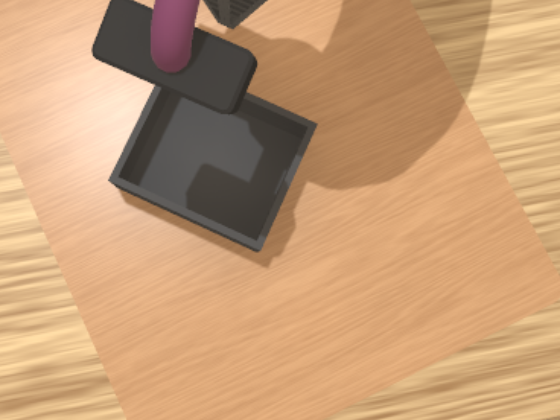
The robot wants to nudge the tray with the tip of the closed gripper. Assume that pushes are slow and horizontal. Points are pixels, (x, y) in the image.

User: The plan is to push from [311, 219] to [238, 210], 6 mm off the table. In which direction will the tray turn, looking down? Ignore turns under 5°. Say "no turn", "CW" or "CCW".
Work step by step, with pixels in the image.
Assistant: In the image, it goes mostly left.
The center of mass is at [214, 158].
The push's line passes below the center of mass.
Pushing left, below the center of mass, turns it clockwise.
Answer: CW
